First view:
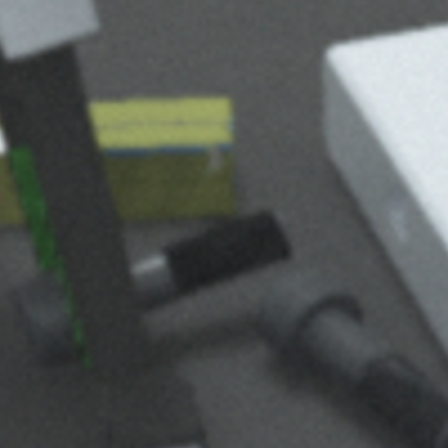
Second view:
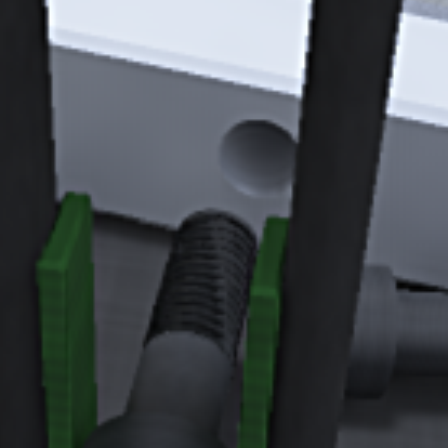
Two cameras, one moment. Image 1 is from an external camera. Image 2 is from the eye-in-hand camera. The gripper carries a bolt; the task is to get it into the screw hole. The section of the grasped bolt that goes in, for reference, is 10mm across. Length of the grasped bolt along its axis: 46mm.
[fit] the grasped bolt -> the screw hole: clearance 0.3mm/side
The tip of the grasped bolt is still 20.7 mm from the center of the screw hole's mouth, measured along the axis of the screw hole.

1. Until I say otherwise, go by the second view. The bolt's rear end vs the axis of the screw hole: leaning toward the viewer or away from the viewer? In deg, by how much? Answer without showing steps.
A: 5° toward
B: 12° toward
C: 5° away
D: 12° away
C
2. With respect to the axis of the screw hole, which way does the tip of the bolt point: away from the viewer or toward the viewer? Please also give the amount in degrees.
toward, 5°
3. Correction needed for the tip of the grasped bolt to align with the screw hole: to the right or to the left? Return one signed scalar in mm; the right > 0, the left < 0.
0
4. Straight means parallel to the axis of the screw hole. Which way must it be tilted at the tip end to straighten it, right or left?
right
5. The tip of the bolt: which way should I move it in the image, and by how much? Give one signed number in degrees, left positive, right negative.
-7°
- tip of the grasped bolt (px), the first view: (280, 233)
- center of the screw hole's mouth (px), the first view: (396, 210)
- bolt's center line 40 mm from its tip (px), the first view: (59, 314)
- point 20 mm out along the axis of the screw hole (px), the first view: (285, 232)
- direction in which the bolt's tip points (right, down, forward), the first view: [0.91, -0.34, 0.24]
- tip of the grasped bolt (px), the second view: (217, 242)
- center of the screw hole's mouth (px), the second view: (259, 159)
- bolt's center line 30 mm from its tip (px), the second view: (170, 427)
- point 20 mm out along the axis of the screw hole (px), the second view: (220, 239)
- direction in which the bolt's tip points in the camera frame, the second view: [0.20, -0.72, 0.66]
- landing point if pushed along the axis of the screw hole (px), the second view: (257, 159)
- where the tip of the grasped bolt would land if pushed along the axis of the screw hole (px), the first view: (396, 209)
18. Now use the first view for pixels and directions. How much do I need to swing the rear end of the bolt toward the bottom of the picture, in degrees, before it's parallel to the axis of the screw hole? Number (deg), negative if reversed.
-9
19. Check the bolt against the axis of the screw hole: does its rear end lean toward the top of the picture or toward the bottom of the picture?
down
